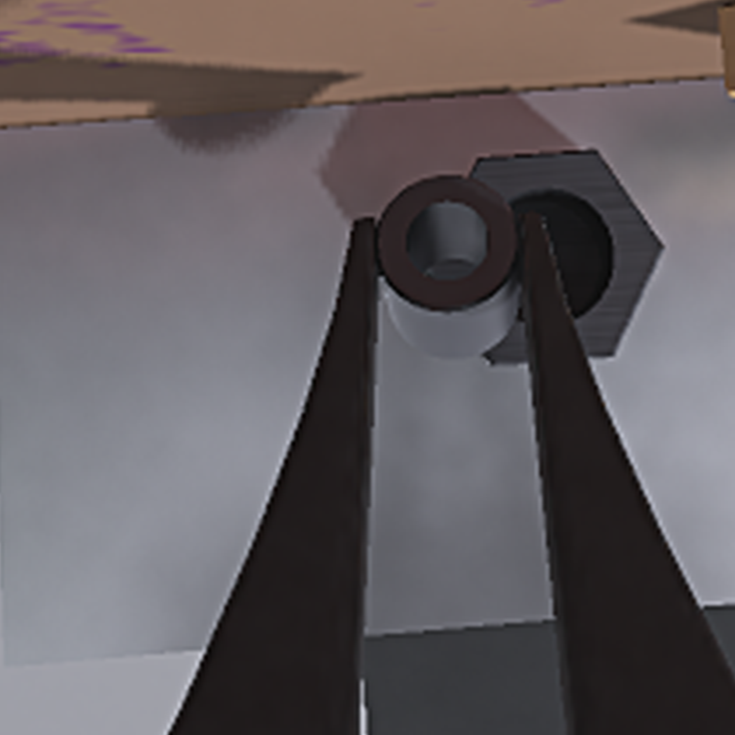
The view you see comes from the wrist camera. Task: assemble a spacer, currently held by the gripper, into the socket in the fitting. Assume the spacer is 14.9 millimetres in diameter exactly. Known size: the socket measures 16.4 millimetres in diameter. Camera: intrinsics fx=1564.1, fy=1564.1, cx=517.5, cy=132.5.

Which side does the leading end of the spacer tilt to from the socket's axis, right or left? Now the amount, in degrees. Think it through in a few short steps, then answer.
Leading end at (454, 294)
10 mm back along its center line: (450, 265)
If it were straight, that would be at (454, 292)
The difference has a component of 4.1 px left
At about 9.43 px/mm, that's 4.1 / 9.43 = 0.4 mm
Its tail end leans asin(0.4 / 10) = 2° that way, so its leading end points right
So: Right, 2 deg
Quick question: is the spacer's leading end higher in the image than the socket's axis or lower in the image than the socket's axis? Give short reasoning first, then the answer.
Leading end at (454, 294), socket at (545, 256)
Gap along the axis ≈ 8.4 mm
Pushed straight in, it lands at (454, 296)
Its miss has a component of 39.6 px toward the bottom of the picture
Scale that way ≈ 8.51 px/mm
Offset = 39.6 / 8.51 = 4.7 mm
So: Lower
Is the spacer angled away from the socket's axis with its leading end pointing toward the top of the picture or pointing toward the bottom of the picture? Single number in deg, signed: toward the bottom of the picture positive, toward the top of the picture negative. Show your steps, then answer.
Leading end at (454, 294)
10 mm back along its center line: (450, 265)
If it were straight, that would be at (454, 292)
The difference has a component of 26.9 px toward the top of the picture
At about 9.46 px/mm, that's 26.9 / 9.46 = 2.8 mm
Its tail end leans asin(2.8 / 10) = 16° that way, so its leading end points toward the bottom of the picture
So: 16
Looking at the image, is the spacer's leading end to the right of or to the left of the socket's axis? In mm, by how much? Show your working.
Leading end at (454, 294), socket at (545, 256)
Gap along the axis ≈ 8.4 mm
Pushed straight in, it lands at (454, 296)
Its miss has a component of 91.6 px left
Scale that way ≈ 8.48 px/mm
Offset = 91.6 / 8.48 = 10.8 mm
So: Left, 10.8 mm
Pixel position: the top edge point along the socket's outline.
(545, 187)
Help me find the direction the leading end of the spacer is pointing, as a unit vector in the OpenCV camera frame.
[0.00, 0.40, 0.92]
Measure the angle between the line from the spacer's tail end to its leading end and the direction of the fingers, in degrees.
52 deg
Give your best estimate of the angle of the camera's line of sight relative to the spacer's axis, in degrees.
18 deg
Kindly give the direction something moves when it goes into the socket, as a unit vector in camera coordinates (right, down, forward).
[-0.04, 0.12, 0.99]
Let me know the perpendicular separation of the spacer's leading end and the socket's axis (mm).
11.8 mm
